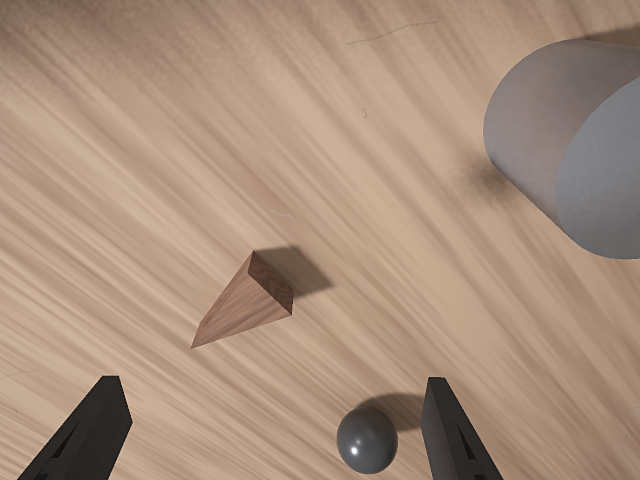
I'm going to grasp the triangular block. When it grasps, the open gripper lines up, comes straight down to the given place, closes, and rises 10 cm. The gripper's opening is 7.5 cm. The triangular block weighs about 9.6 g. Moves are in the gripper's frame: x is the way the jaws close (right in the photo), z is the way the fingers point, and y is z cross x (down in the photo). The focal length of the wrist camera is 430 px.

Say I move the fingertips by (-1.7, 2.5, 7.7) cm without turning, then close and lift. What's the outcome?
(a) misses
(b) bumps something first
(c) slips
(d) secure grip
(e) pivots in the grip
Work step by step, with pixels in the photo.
Open fingertips: (167, 295) and (339, 297)
Their height above the table: 2.7 cm
Way in: clear.
Between the pads: nothing. They close 0.7 cm short of it.
Answer: a

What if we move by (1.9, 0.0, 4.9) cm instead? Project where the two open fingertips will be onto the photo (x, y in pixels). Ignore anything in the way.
(236, 287) and (449, 289)

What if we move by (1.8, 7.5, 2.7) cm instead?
(239, 476) and (430, 477)

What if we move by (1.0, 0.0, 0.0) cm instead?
(167, 400) and (464, 401)
